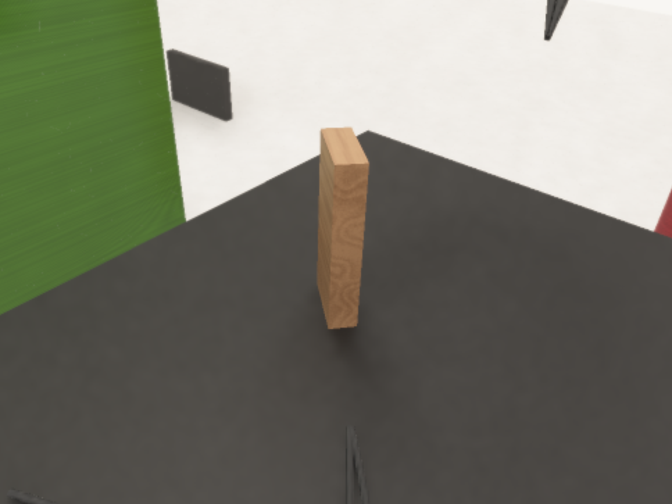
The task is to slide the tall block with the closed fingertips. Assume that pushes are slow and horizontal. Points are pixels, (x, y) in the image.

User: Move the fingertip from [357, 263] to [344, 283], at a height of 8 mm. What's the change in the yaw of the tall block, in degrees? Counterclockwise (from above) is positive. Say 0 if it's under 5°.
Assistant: 12
